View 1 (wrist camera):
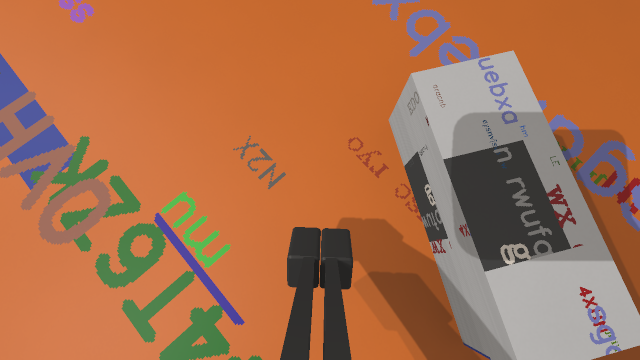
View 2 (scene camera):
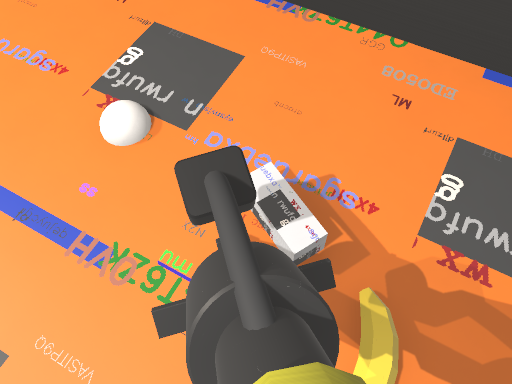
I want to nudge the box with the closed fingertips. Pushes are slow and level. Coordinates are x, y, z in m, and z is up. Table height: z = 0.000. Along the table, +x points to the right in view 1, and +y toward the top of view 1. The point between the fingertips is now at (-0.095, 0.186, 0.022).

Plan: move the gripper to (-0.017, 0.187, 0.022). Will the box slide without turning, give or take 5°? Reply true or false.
false
